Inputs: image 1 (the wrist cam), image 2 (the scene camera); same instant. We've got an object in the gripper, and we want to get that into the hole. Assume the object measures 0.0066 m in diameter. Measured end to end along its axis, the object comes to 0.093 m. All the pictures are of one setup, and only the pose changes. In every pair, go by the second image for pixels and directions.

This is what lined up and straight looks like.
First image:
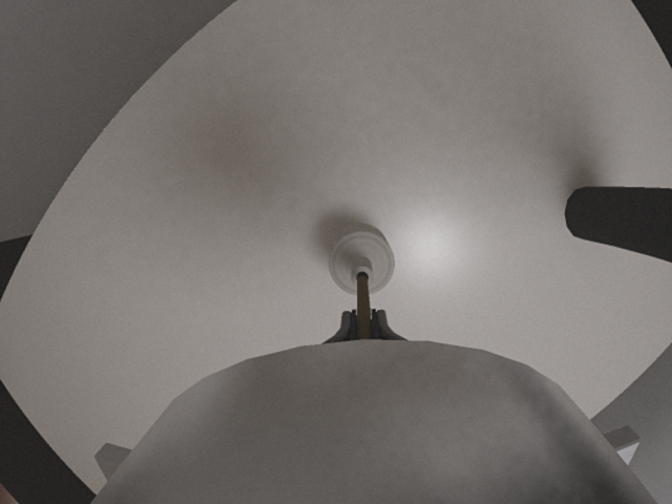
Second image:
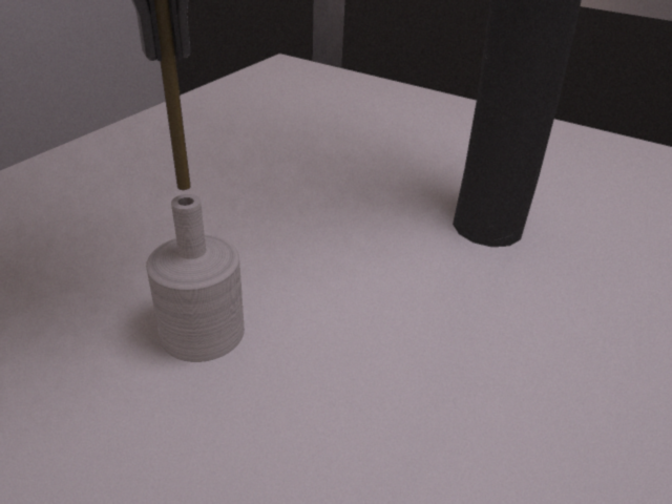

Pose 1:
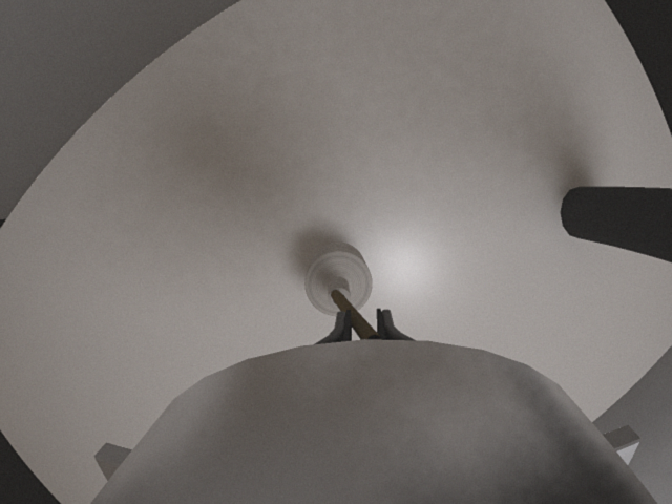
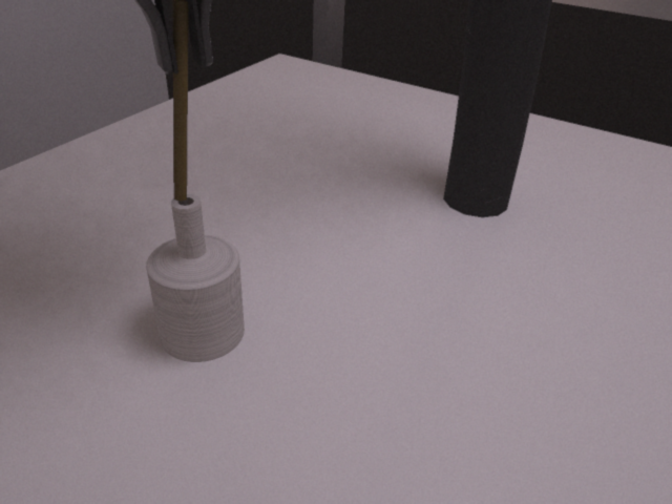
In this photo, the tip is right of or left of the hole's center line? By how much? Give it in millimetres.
2.5 mm left

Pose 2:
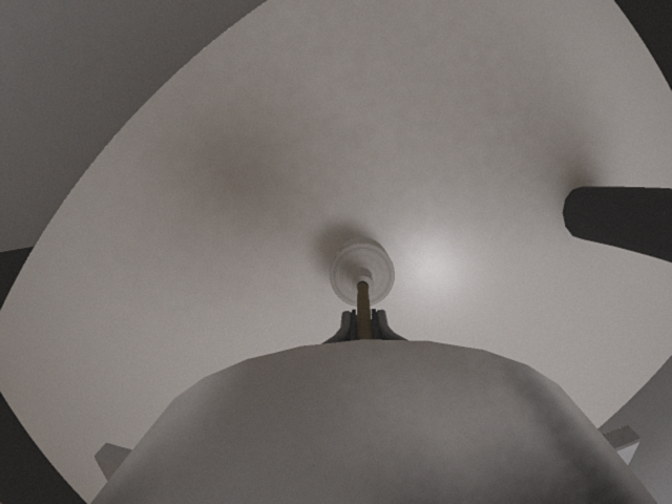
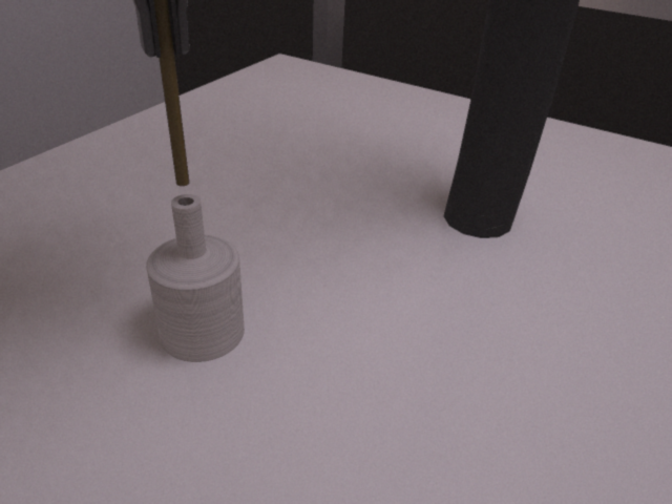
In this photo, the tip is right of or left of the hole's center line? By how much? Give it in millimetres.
0.3 mm left
